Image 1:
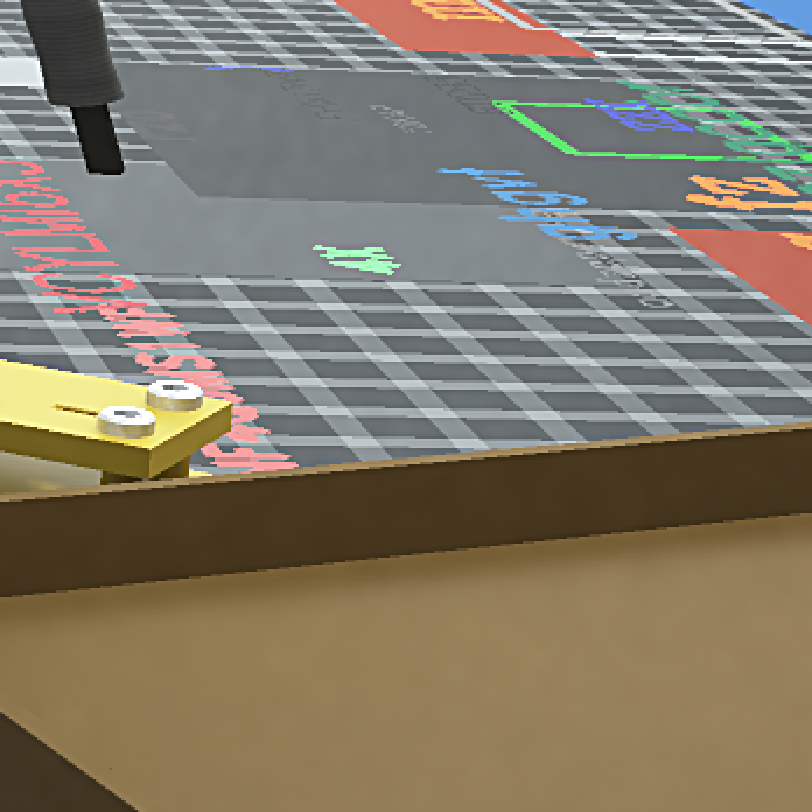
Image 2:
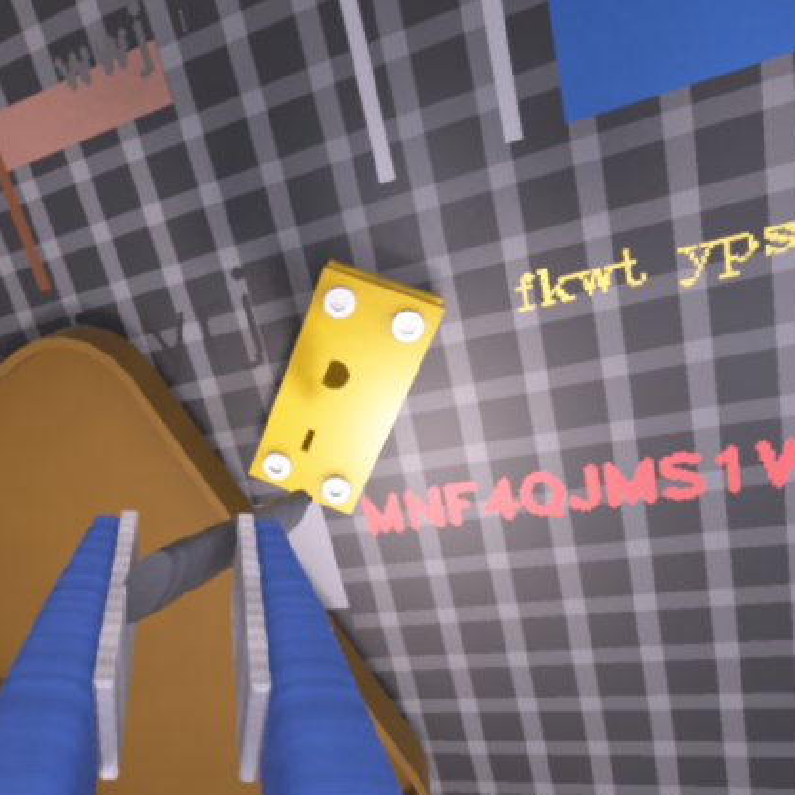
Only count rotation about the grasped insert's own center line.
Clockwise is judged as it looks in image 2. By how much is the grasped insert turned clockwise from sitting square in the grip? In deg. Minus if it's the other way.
35
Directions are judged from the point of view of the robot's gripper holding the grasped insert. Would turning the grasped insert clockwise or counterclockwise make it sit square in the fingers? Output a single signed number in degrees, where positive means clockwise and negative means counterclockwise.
-35
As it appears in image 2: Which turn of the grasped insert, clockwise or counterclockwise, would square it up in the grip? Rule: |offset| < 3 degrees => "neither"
Counterclockwise
